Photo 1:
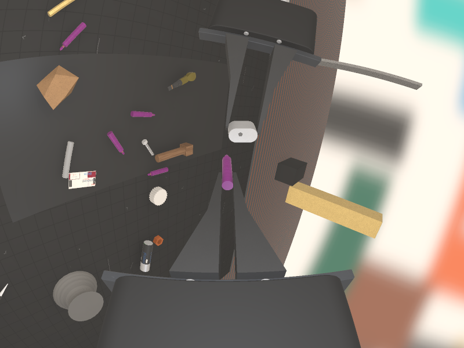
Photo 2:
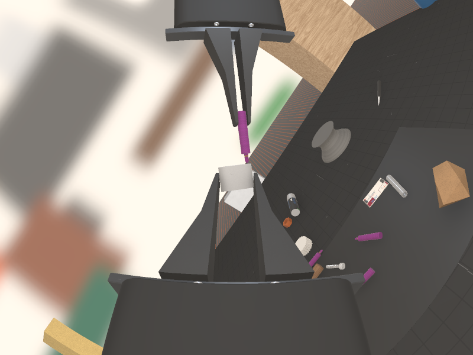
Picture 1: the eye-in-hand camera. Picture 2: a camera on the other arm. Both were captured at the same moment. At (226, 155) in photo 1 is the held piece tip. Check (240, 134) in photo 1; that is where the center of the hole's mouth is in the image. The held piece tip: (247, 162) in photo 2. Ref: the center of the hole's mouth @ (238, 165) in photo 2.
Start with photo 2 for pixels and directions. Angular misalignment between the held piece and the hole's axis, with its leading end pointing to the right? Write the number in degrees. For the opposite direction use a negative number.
-1
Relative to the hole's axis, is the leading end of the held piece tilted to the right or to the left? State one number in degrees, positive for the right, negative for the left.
-1
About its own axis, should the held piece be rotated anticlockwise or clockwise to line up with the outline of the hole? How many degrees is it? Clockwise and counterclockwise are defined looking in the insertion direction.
Hard to tell from this view: somewhere between 19° clockwise and 44° anticlockwise. I'd look again from closer, or from another side.
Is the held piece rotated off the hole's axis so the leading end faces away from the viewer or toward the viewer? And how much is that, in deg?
Toward, 1°
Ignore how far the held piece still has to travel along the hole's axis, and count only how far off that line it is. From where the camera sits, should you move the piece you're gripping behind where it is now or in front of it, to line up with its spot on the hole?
In front
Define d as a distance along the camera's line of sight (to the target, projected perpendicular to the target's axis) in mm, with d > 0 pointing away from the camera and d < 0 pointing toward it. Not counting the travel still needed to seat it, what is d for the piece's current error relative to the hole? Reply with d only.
22.5
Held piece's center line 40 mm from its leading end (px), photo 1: (227, 181)
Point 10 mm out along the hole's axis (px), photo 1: (241, 139)
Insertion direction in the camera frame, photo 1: [-0.05, -0.56, 0.83]
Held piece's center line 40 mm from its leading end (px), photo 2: (241, 118)
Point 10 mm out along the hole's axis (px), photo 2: (236, 152)
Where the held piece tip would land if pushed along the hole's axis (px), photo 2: (247, 164)
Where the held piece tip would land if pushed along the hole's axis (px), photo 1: (226, 154)
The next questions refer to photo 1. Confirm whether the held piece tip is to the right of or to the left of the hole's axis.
Left
